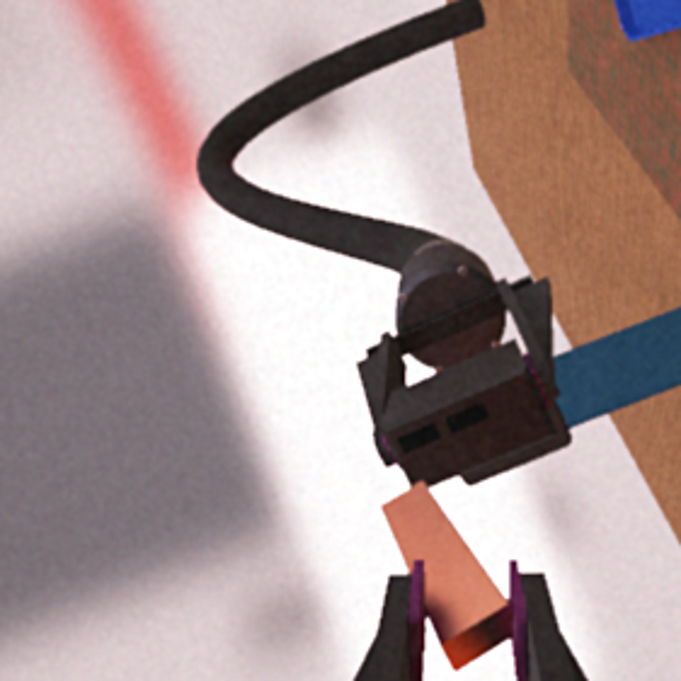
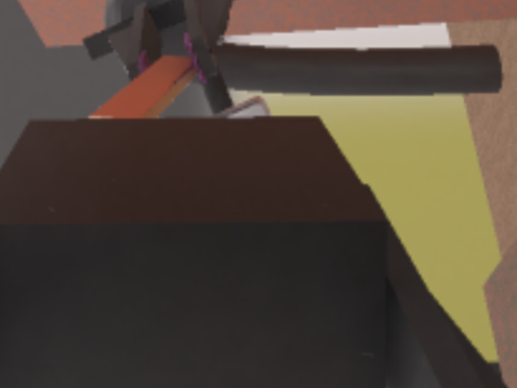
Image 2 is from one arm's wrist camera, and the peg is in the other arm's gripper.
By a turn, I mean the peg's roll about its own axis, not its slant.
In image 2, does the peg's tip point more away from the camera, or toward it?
toward

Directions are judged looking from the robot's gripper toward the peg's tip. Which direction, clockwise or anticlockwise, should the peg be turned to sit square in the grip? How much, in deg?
clockwise, 25 deg

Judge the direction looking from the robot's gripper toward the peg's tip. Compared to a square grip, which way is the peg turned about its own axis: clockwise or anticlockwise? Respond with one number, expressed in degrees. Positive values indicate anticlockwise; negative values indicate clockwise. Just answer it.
25

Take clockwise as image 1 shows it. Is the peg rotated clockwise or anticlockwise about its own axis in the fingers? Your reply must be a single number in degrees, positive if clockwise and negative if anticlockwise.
-25
